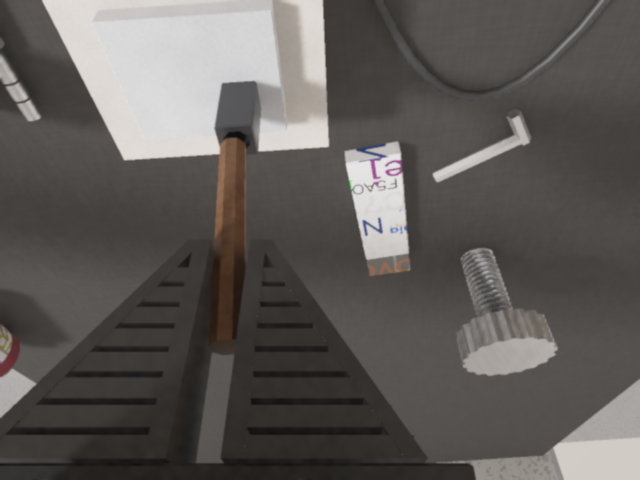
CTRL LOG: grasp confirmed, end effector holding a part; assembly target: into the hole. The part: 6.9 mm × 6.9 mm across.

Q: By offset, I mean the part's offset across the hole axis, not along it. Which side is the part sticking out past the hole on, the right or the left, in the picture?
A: left
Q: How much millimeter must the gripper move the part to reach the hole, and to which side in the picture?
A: 0.8 mm to the right
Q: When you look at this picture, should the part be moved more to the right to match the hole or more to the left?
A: right
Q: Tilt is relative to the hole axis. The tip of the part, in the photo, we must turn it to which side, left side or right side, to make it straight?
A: right
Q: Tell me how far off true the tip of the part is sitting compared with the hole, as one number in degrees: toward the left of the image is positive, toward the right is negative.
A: 3.2°
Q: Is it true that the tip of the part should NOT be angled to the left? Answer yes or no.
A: yes
